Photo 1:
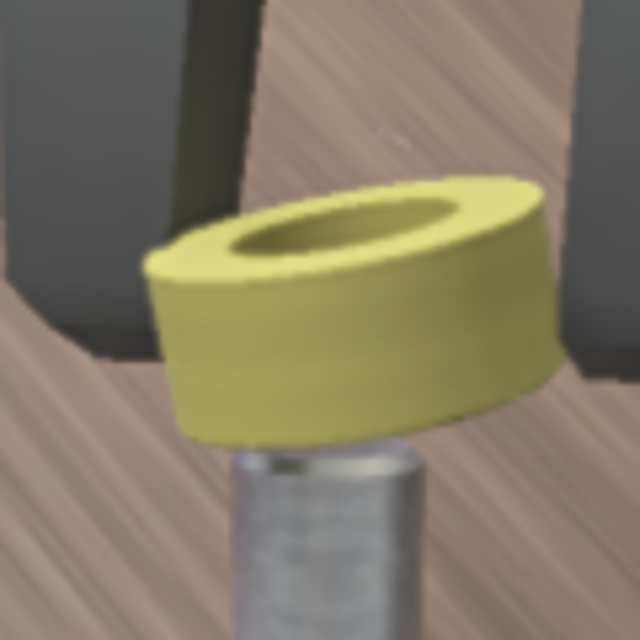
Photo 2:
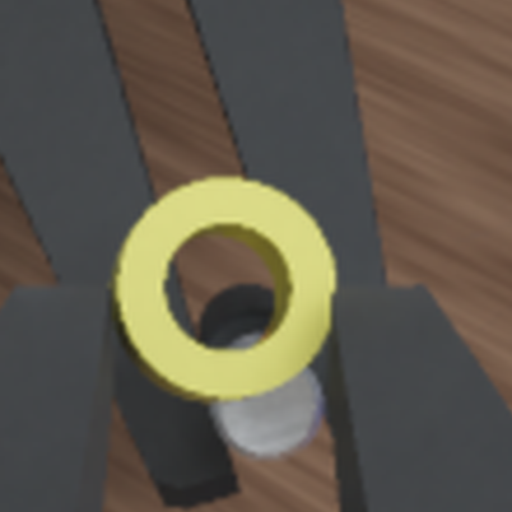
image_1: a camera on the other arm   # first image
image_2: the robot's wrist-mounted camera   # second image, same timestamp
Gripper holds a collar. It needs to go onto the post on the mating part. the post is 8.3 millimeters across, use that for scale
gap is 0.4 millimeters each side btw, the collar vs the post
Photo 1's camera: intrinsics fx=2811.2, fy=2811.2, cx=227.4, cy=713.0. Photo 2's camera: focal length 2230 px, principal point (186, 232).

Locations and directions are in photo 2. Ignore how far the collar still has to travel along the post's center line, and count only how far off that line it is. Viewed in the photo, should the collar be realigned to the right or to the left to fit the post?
Right

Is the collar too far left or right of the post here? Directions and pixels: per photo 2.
left

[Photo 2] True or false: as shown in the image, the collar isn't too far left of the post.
False

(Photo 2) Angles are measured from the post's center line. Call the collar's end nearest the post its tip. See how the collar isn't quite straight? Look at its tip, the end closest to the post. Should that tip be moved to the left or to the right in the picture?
Right

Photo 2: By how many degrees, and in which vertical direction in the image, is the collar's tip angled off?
8° down

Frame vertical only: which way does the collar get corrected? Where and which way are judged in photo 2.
Toward the bottom

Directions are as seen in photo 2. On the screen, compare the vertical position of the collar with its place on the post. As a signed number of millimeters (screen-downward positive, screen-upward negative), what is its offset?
-8.2 mm

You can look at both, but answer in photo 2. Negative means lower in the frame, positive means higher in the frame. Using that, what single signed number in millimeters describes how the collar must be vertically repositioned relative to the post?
-8.2 mm
